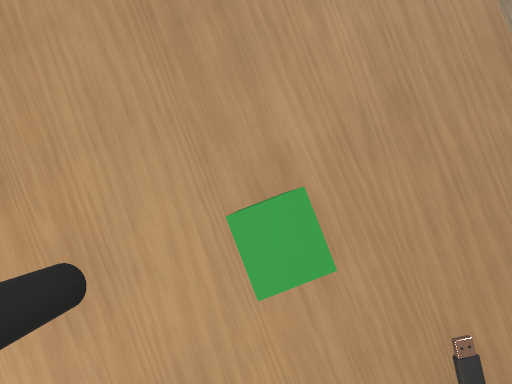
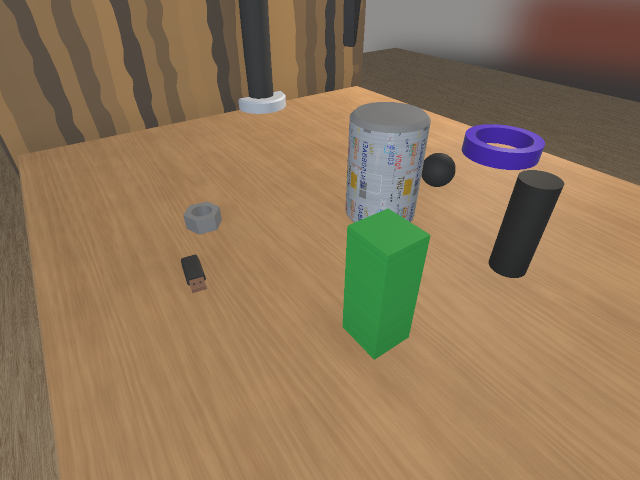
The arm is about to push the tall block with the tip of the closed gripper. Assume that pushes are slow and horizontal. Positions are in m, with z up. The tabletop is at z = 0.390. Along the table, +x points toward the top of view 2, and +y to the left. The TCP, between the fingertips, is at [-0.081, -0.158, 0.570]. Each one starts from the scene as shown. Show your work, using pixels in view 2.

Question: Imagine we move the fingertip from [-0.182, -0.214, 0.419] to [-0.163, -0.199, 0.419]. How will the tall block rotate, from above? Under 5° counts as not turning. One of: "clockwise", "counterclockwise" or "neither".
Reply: Center of mass: [380, 286]
Path: [433, 330] to [405, 308]
Looking along the push, its line passes 0.014 m right of the center of mass.
Pushing on the right turns it counterclockwise.
Answer: counterclockwise

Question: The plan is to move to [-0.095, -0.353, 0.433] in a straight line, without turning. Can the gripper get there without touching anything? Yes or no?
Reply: Path of the gripper's tip: [349, 46] to [581, 234]
Height above the table: 0.180 m to 0.043 m
After 0.161 m, a finger hits the cylinder at [522, 181].
Answer: No
